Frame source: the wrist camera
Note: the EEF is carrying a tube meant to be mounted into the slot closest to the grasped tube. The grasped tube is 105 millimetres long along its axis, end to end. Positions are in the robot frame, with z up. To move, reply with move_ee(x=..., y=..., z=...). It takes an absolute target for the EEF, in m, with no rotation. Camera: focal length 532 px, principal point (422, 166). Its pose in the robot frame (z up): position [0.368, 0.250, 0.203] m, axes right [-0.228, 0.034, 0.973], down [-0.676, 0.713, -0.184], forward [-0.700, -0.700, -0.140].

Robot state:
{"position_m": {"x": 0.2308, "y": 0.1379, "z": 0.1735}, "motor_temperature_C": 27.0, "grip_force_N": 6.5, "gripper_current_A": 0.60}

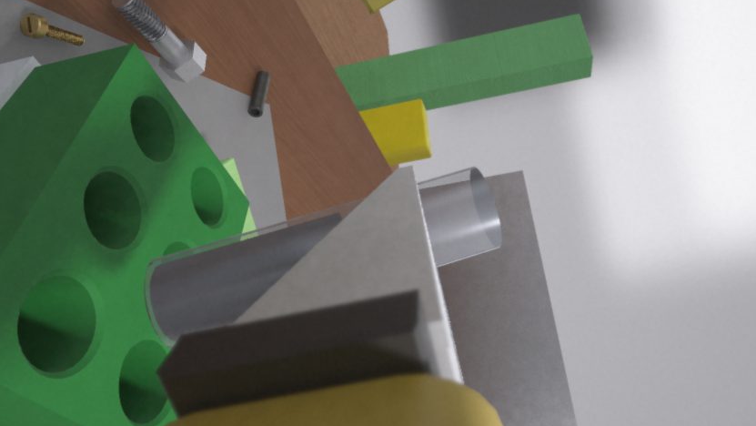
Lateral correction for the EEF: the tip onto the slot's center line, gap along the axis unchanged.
move_ee(x=0.2314, y=0.1389, z=0.1735)
